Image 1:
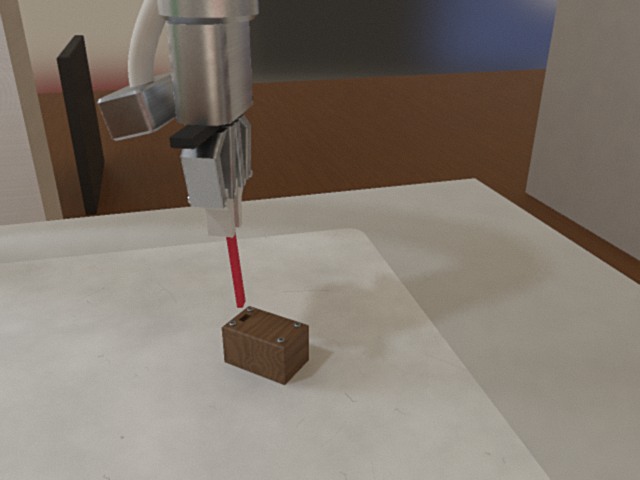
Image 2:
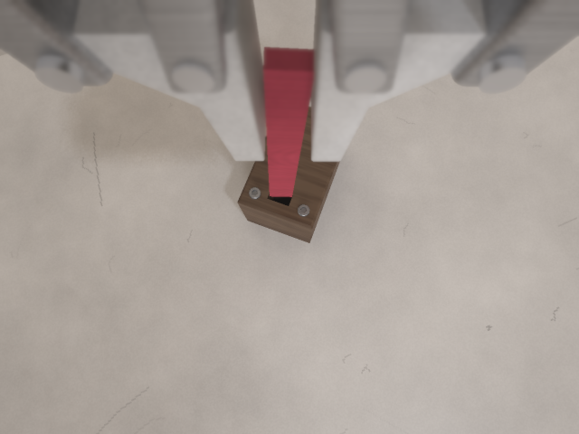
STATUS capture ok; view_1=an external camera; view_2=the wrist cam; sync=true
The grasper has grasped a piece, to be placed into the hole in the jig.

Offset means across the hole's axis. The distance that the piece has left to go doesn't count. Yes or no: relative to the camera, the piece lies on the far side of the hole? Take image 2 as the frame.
No
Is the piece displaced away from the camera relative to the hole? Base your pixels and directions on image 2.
No
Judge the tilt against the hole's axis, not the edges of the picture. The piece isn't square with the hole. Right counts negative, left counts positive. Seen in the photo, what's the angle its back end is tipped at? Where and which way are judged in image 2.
-3°
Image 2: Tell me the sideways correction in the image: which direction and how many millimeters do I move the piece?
Left, 0.7 mm
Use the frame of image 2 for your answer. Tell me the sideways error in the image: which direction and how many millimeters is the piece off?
Right, 0.7 mm
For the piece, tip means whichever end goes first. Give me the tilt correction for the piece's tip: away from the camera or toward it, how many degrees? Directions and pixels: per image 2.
Toward the camera, 3°
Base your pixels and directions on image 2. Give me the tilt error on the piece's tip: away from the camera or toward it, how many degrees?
Away from the camera, 3°
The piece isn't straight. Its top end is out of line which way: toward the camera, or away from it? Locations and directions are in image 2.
toward
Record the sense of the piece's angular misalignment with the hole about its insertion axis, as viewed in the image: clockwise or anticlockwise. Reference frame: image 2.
anticlockwise
